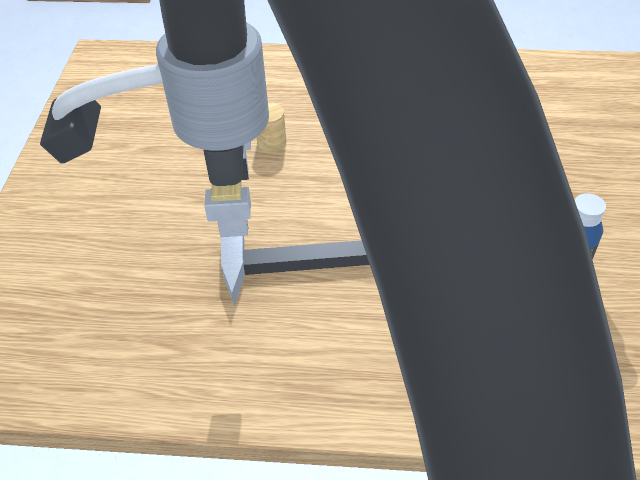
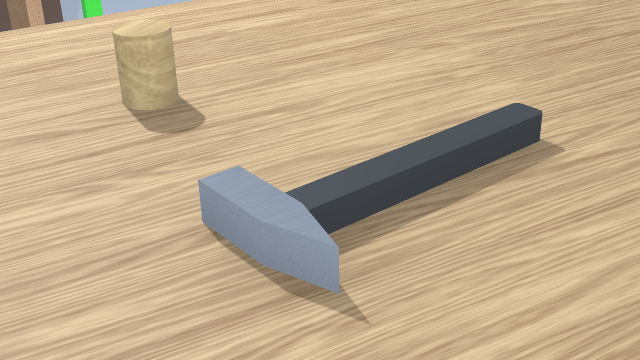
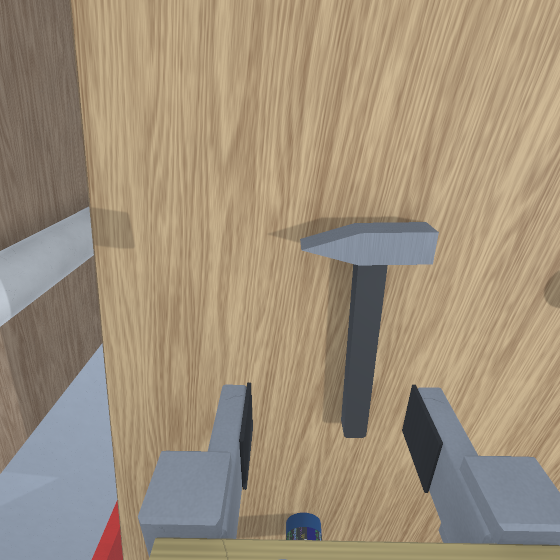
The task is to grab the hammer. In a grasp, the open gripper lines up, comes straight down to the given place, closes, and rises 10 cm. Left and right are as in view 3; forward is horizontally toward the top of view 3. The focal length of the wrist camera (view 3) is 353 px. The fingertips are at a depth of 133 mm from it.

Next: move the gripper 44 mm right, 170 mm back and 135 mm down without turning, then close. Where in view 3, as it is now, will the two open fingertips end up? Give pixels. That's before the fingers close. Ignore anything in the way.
(318, 431) and (380, 432)

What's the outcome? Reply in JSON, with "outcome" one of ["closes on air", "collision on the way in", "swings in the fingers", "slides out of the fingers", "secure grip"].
{"outcome": "swings in the fingers"}

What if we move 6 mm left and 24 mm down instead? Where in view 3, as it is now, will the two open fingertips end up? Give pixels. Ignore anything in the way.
(243, 363) and (375, 365)

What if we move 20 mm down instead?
(256, 371) and (392, 372)

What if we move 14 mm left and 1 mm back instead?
(215, 407) and (368, 409)

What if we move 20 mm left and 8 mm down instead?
(204, 389) and (350, 391)
